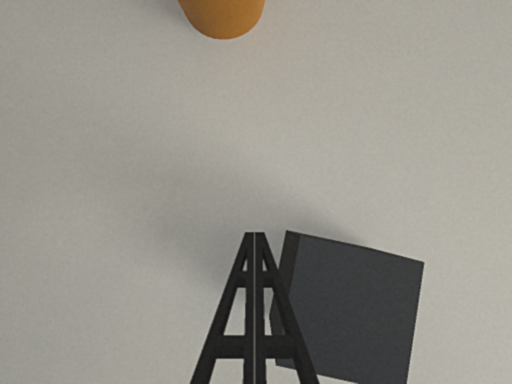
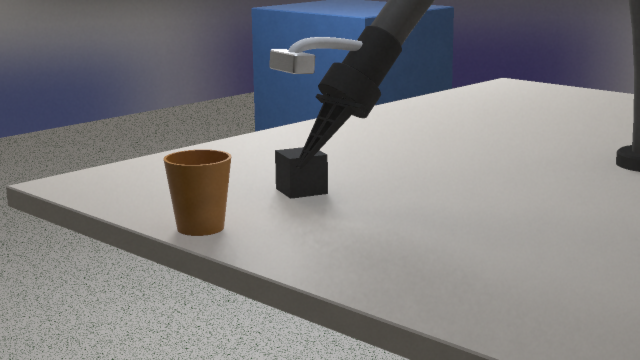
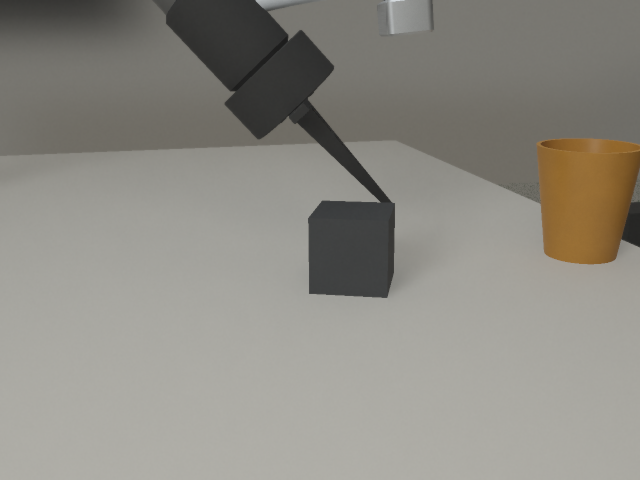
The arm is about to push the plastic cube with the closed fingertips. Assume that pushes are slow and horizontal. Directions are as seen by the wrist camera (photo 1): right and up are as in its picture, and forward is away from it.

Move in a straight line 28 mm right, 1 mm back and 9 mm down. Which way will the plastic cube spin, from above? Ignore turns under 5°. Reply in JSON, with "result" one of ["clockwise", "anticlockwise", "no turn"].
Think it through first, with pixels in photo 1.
The push goes from [254, 235] to [317, 256].
In photo 1, it goes mostly right.
The center of mass is at [332, 294]. Projected to the push's height, it's at [345, 306].
The push's line passes above the center of mass.
Pushing right, above the center of mass, turns it clockwise.
Answer: {"result": "clockwise"}

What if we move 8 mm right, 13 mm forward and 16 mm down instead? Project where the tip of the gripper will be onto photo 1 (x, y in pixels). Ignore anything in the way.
[270, 263]

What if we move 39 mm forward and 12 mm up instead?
[255, 205]

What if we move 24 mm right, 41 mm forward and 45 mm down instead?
[295, 300]

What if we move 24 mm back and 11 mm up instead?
[254, 214]

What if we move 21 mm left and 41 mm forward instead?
[220, 224]

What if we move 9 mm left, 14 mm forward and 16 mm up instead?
[237, 199]

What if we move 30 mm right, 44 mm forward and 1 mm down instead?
[304, 226]
